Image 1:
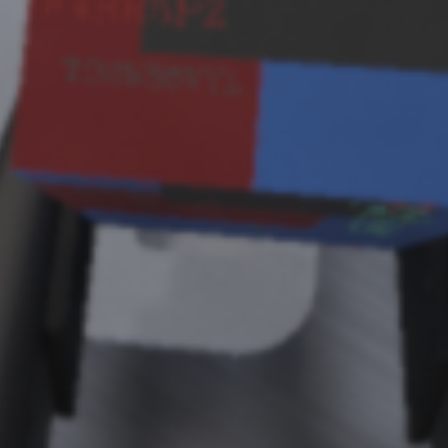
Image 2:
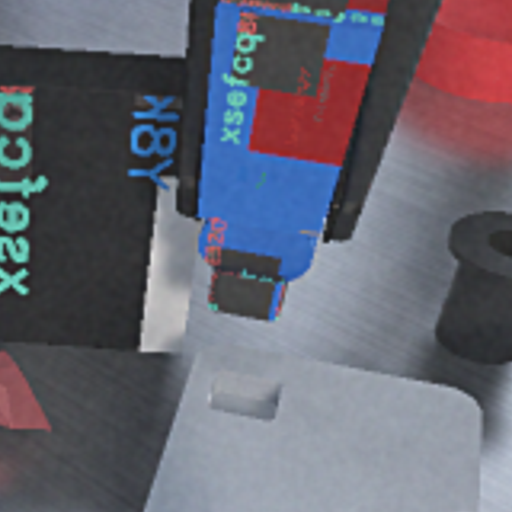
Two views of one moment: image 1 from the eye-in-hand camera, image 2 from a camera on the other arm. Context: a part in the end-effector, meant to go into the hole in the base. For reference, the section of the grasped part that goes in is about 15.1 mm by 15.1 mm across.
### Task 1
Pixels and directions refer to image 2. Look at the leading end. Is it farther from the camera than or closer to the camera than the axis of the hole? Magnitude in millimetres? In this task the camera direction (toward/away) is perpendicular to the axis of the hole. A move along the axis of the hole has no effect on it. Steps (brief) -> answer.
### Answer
Leading end at (246, 298), hole at (245, 394)
Gap along the axis ≈ 24.6 mm
Pushed straight in, it lands at (228, 391)
Its miss has a component of 0.3 px farther from the camera
Scale that way ≈ 2.67 px/mm
Offset = 0.3 / 2.67 = 0.1 mm
Answer: 0.1 mm farther
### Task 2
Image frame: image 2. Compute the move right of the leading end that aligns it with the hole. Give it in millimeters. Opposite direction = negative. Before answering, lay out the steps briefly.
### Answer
Leading end at (246, 298), hole at (245, 394)
Gap along the axis ≈ 24.6 mm
Pushed straight in, it lands at (228, 391)
Its miss has a component of 16.9 px left
Scale that way ≈ 4.44 px/mm
Offset = 16.9 / 4.44 = 3.8 mm
Answer: +3.8
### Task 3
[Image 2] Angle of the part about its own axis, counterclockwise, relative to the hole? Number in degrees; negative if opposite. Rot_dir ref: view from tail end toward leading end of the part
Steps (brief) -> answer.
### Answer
Across its leading end, its midline runs from (213, 291) to (280, 304)
Matched to the hole, that would run from (213, 291) to (280, 304)
So it's rolled about 0°
Answer: 0
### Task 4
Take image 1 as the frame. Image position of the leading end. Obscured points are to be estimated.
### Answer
(244, 154)
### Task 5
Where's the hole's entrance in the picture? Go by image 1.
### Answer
(204, 188)
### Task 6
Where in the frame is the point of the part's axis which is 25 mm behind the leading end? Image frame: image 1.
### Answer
(253, 101)
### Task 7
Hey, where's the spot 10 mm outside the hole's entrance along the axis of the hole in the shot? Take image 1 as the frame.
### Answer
(204, 175)
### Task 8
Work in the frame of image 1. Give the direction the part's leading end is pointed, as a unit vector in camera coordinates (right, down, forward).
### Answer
[0.11, 0.19, 0.98]
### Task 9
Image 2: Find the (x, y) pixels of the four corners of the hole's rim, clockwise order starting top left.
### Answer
(217, 368), (283, 382), (274, 422), (205, 408)
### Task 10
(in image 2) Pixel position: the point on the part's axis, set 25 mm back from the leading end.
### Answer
(268, 187)
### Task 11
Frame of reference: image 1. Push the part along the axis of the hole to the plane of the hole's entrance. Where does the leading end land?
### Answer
(237, 190)
